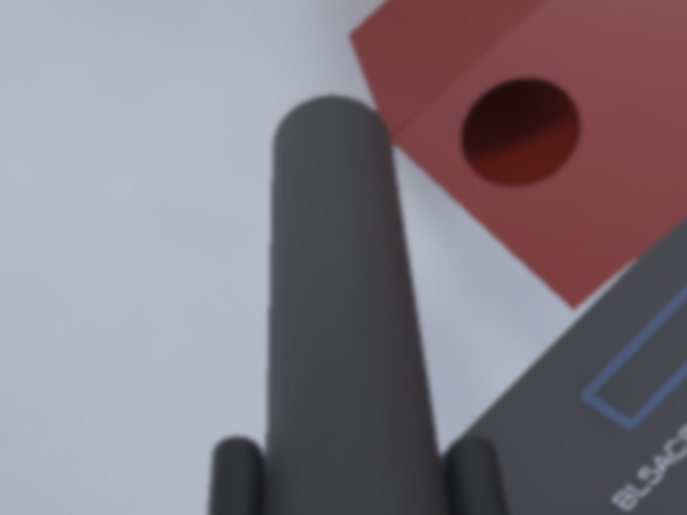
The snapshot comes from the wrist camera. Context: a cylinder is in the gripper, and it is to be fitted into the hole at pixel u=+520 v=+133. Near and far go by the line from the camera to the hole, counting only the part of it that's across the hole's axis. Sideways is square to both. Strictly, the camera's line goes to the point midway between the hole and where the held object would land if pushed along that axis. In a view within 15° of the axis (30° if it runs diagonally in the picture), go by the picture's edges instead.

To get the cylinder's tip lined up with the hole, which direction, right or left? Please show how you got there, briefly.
Tip at (331, 142), hole at (520, 133)
Gap along the axis ≈ 4.6 mm
Pushed straight in, it lands at (327, 128)
Its miss has a component of 174.9 px left
Scale that way ≈ 6.37 px/mm
Offset = 174.9 / 6.37 = 27.5 mm
=> Right
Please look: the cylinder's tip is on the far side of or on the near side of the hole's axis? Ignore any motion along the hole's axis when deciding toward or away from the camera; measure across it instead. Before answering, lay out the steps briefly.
Tip at (331, 142), hole at (520, 133)
Gap along the axis ≈ 4.6 mm
Pushed straight in, it lands at (327, 128)
Its miss has a component of 81.8 px to the near side
Scale that way ≈ 5.56 px/mm
Offset = 81.8 / 5.56 = 14.7 mm
=> Near side
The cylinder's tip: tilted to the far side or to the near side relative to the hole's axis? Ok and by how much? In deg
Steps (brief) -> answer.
Tip at (331, 142)
50 mm back along its center line: (345, 357)
If it were straight, that would be at (395, 355)
The difference has a component of 16.2 px to the near side
At about 7.15 px/mm, that's 16.2 / 7.15 = 2.3 mm
Its tail end leans asin(2.3 / 50) = 3° that way, so its tip points to the far side
=> Far side, 3°
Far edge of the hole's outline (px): (540, 182)
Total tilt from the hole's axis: 7°
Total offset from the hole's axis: 31.2 mm
